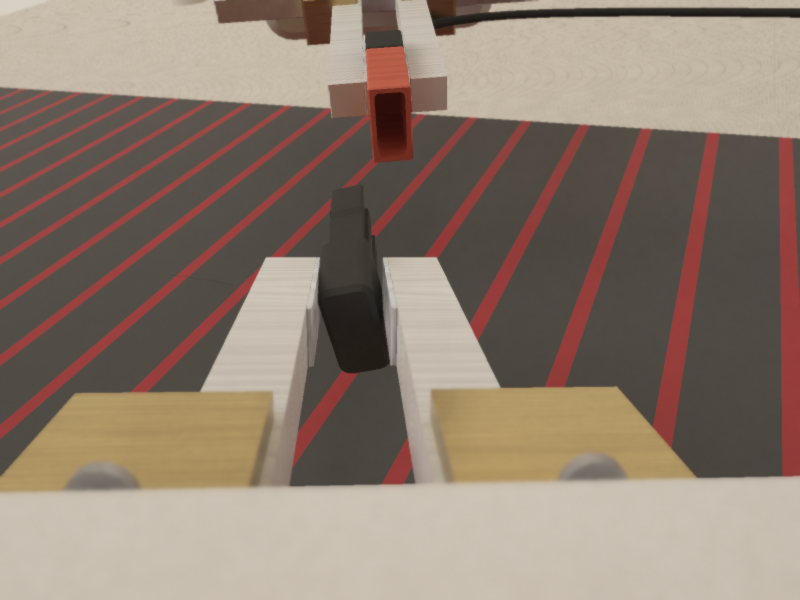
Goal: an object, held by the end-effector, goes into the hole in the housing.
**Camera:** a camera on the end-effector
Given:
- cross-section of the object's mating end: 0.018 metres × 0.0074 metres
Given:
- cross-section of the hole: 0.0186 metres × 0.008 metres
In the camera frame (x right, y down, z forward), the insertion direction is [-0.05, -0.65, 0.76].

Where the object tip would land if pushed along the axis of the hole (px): (353, 159)
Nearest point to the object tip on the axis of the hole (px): (397, 180)
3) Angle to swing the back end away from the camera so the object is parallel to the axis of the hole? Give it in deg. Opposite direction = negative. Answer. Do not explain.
3
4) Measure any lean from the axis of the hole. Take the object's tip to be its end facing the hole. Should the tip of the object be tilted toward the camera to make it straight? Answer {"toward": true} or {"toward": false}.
{"toward": true}
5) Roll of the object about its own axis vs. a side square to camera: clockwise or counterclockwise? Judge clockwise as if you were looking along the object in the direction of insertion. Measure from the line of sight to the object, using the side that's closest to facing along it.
Counterclockwise
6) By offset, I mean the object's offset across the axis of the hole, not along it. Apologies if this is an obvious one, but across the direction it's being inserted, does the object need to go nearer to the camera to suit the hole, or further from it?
nearer
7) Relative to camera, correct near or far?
Near
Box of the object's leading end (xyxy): [331, 184, 376, 246]
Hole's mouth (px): (391, 126)
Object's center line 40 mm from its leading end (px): (355, 321)
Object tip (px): (354, 216)
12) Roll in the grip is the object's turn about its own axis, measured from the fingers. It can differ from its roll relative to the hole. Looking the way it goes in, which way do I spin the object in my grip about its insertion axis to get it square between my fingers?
Clockwise
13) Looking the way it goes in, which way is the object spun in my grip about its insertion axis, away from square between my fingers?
Counterclockwise
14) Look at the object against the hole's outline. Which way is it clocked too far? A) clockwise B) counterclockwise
B
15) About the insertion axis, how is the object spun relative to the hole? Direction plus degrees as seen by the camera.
CCW 8°
